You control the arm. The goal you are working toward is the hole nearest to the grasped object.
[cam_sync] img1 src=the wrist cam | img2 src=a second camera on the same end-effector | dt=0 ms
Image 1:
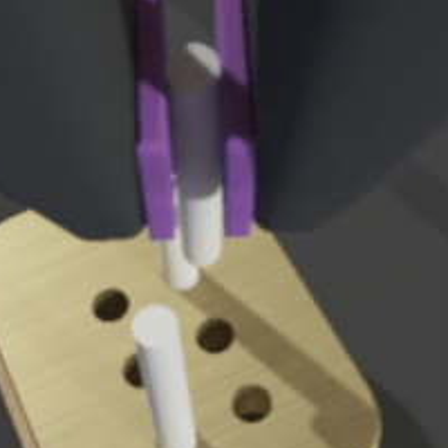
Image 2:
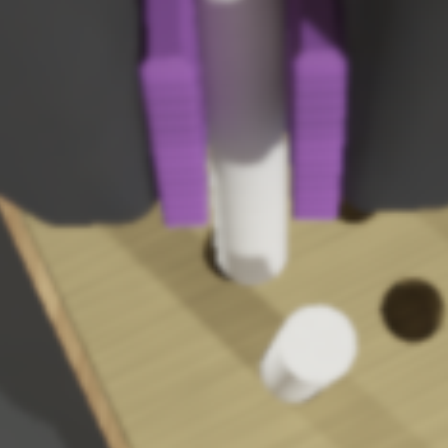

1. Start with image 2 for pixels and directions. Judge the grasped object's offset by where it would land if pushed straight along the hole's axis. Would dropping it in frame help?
No
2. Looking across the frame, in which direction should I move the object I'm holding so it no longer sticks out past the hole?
To the left.
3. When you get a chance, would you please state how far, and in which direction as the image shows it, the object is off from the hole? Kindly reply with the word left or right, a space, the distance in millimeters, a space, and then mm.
right 0.7 mm
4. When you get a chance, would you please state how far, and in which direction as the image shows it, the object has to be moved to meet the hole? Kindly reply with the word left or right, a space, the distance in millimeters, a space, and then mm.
left 0.7 mm
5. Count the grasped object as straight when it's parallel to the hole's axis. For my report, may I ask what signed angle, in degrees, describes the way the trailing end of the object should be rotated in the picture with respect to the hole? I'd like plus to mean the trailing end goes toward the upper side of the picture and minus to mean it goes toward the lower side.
-12°
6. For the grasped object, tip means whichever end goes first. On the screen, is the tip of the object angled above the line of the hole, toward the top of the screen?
No
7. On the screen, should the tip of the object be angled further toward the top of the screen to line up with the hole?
Yes
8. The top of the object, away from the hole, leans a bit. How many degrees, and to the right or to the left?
3° to the left
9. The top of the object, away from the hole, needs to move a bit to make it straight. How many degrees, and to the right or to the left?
3° to the right
